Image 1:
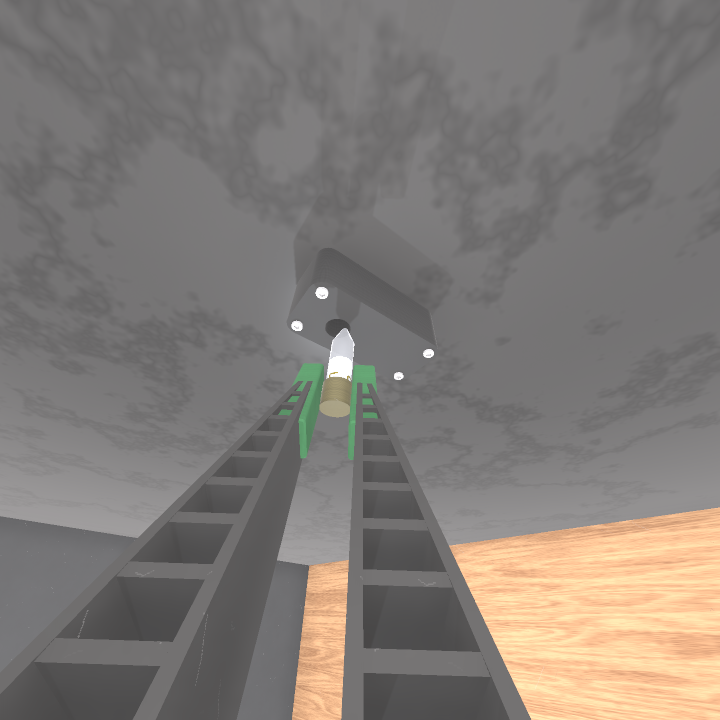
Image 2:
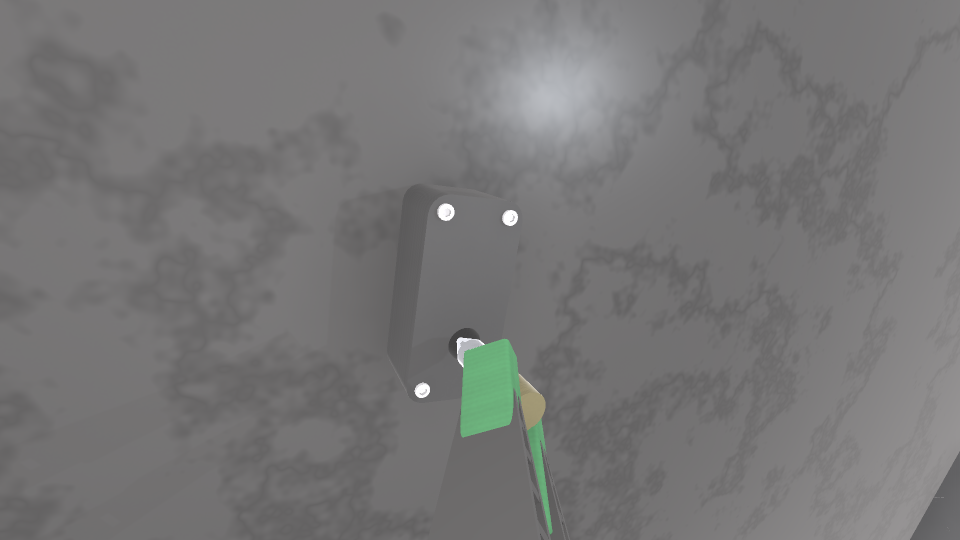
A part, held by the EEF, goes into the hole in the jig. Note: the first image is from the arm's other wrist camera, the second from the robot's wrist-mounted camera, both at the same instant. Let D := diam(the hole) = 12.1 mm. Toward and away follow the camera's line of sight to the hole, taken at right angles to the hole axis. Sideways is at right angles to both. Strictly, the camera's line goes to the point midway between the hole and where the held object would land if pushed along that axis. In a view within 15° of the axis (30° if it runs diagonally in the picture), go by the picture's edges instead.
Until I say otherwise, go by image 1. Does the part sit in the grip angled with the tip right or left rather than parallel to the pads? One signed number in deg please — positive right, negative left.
2
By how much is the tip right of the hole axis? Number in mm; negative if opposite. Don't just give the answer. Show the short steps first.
Tip at (344, 330), hole at (337, 328)
Gap along the axis ≈ 2.0 mm
Pushed straight in, it lands at (345, 327)
Its miss has a component of 7.1 px right
Scale that way ≈ 2.13 px/mm
Offset = 7.1 / 2.13 = 3.3 mm
Answer: 3.3
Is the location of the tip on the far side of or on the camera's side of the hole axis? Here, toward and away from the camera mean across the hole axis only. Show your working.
Image 1: tip at (344, 330), hole at (337, 328)
Image 2: tip at (460, 340), hole at (464, 343)
Let g be the gap along the axis, d the offset away from image 1's camera, and s the offset to the right in image 1
s ≈ 3.3 mm
In image 1 it looks 0.3 mm out along the axis: 0.68 g + 0.73 d - 0.01 s = 0.3
In image 2 it looks -0.4 mm across the axis (right is positive): 0.96 d + 0.29 s = -0.4
Solving: g = 2.0 mm, d = -1.4 mm
Answer: camera's side
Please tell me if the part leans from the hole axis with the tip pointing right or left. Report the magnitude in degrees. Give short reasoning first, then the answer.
Tip at (344, 330)
30 mm back along its center line: (338, 382)
If it were straight, that would be at (340, 381)
The difference has a component of 2.1 px left
At about 2.51 px/mm, that's 2.1 / 2.51 = 0.8 mm
Its rear end leans asin(0.8 / 30) = 2° that way, so its tip points right
Answer: 2 degrees right
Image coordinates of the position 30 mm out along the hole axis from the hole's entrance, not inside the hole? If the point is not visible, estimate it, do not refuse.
(332, 379)
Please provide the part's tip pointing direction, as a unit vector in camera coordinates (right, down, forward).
[0.05, -0.76, 0.65]
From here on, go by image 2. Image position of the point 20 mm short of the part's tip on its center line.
(486, 369)
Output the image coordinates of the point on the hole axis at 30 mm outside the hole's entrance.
(505, 388)
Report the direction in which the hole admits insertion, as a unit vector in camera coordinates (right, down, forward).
[-0.43, -0.30, 0.85]
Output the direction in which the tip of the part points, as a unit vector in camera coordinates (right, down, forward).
[-0.45, -0.31, 0.83]
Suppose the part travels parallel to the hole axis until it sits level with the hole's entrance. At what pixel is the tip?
(457, 338)
